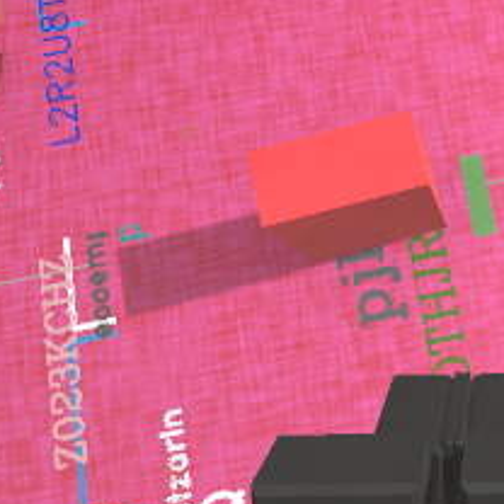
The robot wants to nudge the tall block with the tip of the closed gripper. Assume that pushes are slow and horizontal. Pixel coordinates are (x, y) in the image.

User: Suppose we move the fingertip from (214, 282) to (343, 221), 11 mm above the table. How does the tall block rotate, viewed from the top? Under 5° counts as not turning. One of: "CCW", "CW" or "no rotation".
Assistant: no rotation
